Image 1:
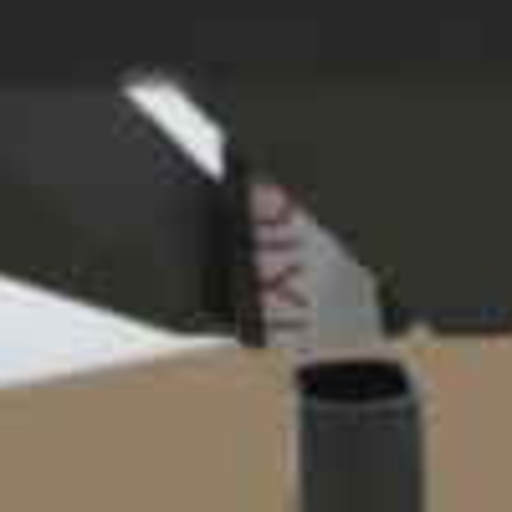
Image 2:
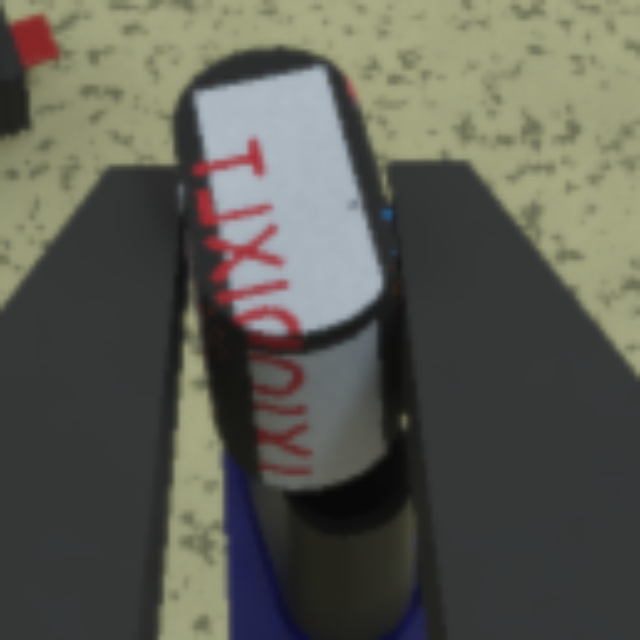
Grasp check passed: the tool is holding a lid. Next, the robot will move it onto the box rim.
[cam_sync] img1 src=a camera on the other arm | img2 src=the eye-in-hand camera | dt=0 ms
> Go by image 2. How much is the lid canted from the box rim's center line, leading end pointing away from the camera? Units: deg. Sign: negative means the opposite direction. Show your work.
If it were straight, the lid would be seen about 38° from end-on
It's seen about 37° from end-on
Its back end leans 38 - 37 = 1° nearer to the camera, so its leading end points further from the camera
=> +1
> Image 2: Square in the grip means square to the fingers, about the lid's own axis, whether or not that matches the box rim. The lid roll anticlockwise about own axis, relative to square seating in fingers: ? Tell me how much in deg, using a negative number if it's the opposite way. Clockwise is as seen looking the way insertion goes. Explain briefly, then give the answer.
Across its leading end, its midline runs from (201, 352) to (384, 311)
Square in the fingers, that would run from (200, 337) to (386, 326)
So it's rolled about 11° anticlockwise
=> +11
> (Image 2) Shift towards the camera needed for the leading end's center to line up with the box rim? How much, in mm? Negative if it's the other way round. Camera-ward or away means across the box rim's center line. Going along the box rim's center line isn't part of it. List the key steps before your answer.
Image 2: leading end at (293, 331), box rim at (323, 402)
Image 1: leading end at (331, 321), box rim at (353, 380)
Let g be the gap along the axis, d the offset away from image 2's camera, and s the offset to the right in image 2
s ≈ -1.7 mm
In image 2 it looks 3.7 mm out along the axis: 0.59 g + 0.8 d + 0.01 s = 3.7
In image 1 it looks 3.8 mm out along the axis: 0.98 g + 0.19 d - 0.05 s = 3.8
Solving: g = 3.4 mm, d = 2.2 mm
=> +2.2
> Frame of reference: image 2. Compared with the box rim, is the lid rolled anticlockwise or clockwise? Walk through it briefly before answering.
Across its leading end, its midline runs from (201, 352) to (384, 311)
Matched to the box rim, that would run from (203, 362) to (381, 301)
So it's rolled about 7° clockwise
=> Clockwise
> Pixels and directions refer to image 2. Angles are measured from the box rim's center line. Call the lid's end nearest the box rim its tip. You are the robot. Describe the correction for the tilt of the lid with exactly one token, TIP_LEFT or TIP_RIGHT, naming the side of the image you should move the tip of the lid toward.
TIP_LEFT
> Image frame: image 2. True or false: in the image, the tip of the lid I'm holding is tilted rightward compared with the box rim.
True
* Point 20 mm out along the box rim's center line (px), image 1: (338, 65)
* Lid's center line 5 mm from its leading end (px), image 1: (324, 244)
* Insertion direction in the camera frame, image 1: [0.05, 0.98, 0.17]
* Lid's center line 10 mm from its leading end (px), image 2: (283, 213)
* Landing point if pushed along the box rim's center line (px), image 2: (294, 371)
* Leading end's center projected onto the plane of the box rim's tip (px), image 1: (334, 373)
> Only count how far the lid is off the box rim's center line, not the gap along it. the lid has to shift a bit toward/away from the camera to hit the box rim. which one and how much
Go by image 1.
toward, 2.4 mm
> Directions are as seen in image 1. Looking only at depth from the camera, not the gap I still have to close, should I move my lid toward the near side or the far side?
Toward the near side.
